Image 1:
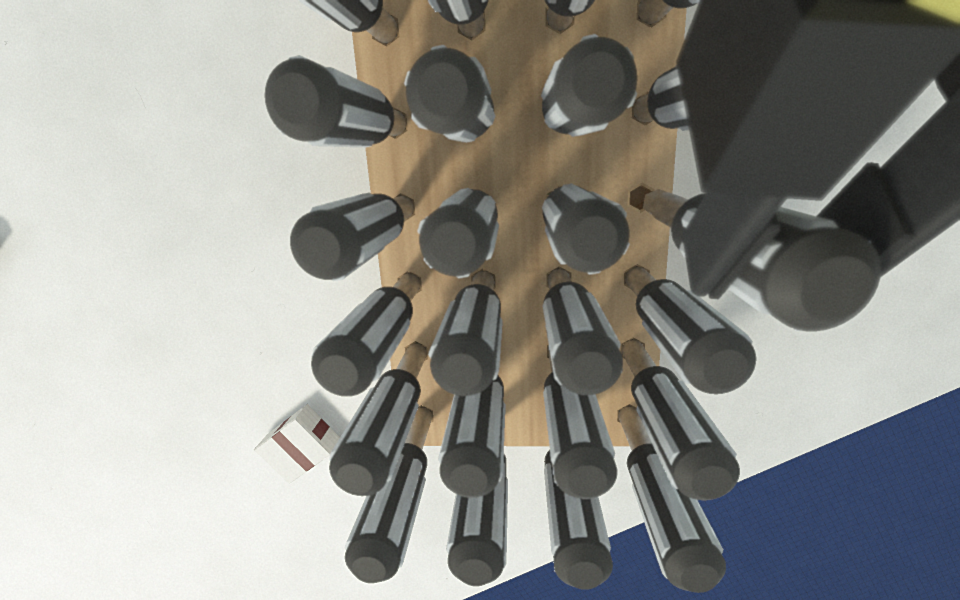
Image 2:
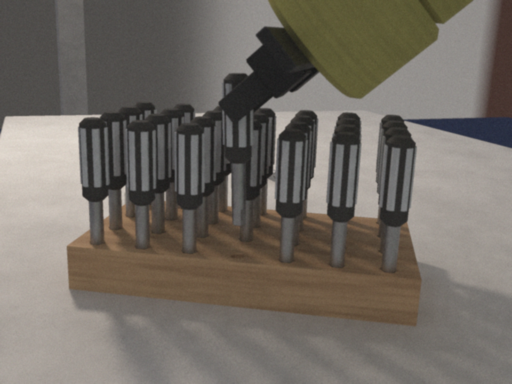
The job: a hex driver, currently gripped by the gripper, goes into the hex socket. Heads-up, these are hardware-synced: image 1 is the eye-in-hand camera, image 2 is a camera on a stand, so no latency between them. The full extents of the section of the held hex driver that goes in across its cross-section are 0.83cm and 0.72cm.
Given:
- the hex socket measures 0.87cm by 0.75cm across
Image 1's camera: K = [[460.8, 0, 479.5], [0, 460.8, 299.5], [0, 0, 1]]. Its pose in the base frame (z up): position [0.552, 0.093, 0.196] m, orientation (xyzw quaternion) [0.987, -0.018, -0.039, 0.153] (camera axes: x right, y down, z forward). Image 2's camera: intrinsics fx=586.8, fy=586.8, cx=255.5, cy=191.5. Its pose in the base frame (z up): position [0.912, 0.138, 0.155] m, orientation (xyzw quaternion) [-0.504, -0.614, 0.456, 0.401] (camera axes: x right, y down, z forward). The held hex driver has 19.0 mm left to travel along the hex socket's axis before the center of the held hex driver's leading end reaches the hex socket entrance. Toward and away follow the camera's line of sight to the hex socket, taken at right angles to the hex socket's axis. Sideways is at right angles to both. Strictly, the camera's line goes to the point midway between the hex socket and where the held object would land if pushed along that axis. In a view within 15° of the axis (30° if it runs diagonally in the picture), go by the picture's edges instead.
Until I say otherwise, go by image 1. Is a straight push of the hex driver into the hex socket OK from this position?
No. Twist the hex driver 6 deg counterclockwise, as seen from its back end. Move the hex driver 0.7 mm farther from the camera. Then guide it straight in.
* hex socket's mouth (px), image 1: (641, 197)
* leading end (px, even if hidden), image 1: (655, 202)
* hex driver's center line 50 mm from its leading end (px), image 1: (724, 235)
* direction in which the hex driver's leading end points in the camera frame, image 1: [0.07, -0.34, 0.94]
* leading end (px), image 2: (239, 224)
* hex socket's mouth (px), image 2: (237, 255)
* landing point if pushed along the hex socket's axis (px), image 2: (238, 255)
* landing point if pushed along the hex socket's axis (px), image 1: (639, 196)
